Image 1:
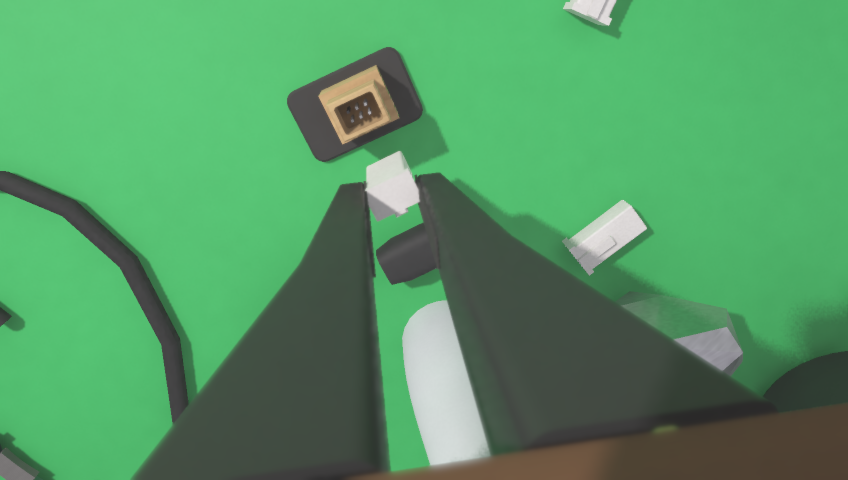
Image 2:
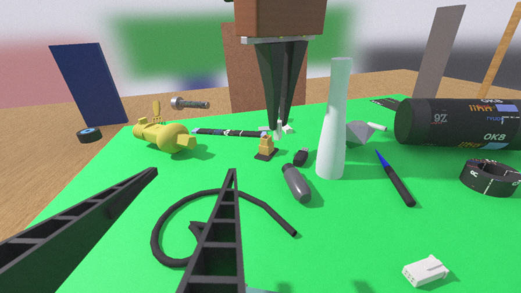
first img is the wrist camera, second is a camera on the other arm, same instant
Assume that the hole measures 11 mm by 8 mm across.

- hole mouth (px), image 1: (358, 113)
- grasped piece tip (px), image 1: (389, 170)
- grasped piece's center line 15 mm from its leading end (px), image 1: (391, 186)
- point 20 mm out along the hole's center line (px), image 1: (357, 127)
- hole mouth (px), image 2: (265, 136)
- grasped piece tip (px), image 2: (277, 138)
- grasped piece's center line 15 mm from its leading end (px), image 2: (277, 128)
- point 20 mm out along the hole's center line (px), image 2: (265, 122)
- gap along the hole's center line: 0.1 mm
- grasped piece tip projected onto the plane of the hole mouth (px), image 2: (277, 138)
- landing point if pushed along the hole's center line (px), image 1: (389, 170)
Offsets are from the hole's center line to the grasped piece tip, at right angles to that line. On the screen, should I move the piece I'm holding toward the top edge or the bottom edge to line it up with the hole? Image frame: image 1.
top
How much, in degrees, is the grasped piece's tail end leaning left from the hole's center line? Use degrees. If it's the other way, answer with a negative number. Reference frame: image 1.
0
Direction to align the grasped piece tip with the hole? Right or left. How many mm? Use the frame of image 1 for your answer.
7.6 mm left
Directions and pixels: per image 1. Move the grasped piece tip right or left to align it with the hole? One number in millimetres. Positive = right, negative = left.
-7.6
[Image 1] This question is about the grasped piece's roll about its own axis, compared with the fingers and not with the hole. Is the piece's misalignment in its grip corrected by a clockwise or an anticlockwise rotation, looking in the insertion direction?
Clockwise
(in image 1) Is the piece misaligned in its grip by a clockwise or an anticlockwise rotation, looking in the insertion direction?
Anticlockwise
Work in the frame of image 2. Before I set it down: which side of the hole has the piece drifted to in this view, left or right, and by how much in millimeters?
Right, 15.6 millimeters
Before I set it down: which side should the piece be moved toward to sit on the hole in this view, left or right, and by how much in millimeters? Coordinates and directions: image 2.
Left, 15.6 millimeters
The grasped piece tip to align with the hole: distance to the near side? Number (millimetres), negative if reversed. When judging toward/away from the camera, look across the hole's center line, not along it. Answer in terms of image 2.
-7.2
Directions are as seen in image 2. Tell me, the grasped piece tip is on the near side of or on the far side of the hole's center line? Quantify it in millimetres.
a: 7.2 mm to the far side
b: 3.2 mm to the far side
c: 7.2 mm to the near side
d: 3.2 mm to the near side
c
